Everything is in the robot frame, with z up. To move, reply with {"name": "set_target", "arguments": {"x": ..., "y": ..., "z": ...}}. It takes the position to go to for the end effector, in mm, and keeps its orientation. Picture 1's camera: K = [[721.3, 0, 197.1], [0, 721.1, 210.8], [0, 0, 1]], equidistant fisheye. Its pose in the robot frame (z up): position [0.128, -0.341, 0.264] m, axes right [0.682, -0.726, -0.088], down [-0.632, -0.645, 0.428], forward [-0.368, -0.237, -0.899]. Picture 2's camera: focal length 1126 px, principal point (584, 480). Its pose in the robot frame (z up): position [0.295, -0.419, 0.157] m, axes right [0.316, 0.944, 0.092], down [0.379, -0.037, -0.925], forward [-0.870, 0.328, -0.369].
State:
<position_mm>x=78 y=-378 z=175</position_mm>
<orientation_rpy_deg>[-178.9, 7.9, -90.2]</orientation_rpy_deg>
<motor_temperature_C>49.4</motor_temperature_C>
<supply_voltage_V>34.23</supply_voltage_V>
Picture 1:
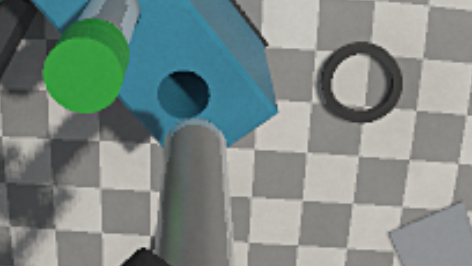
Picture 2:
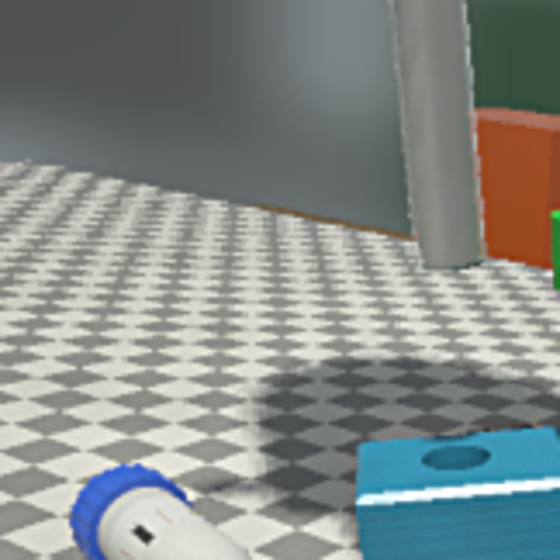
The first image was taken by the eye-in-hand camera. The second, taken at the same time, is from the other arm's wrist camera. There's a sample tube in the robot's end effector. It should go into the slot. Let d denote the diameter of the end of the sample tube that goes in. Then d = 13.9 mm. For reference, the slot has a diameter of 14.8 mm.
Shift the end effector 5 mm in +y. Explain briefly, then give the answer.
Now at x=78 y=-378 z=175
Move by x=0 y=5 z=0
x: 78 + 0 = 78
y: -378 + 5 = -373
z: 175 + 0 = 175
Final answer: {"name": "set_target", "arguments": {"x": 78, "y": -373, "z": 175}}
